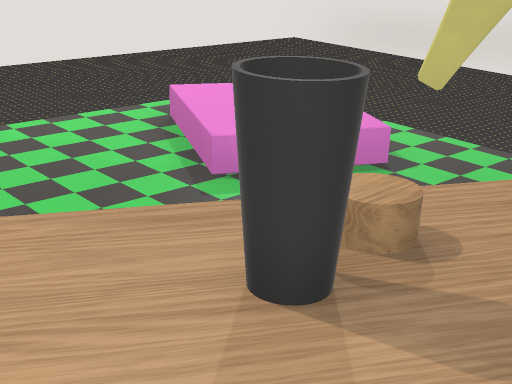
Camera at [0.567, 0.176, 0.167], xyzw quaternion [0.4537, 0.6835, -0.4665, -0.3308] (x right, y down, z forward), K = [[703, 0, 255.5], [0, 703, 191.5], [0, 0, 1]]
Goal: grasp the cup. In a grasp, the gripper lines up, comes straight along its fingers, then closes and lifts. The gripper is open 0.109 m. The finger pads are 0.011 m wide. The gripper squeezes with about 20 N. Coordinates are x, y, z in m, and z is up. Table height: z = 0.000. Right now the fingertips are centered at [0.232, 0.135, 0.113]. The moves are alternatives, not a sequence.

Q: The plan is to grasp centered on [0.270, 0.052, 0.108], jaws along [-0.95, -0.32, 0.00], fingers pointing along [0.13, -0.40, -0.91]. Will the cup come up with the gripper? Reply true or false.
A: false

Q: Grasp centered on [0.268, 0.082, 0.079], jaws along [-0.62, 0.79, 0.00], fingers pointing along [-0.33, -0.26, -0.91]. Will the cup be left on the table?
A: No

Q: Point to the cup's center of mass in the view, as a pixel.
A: [294, 183]

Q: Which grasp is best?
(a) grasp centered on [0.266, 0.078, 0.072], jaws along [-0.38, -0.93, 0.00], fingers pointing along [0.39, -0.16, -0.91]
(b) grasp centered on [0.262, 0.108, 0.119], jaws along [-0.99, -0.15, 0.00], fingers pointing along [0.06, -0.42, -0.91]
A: (a)

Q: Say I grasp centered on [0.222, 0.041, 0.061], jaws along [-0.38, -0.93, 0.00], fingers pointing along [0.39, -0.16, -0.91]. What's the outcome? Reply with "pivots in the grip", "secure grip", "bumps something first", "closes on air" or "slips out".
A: bumps something first

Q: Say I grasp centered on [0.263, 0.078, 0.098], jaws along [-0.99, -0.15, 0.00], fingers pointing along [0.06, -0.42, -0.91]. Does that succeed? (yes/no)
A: yes

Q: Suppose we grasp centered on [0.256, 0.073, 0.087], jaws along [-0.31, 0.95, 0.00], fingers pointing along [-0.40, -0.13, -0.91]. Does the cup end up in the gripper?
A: Yes.
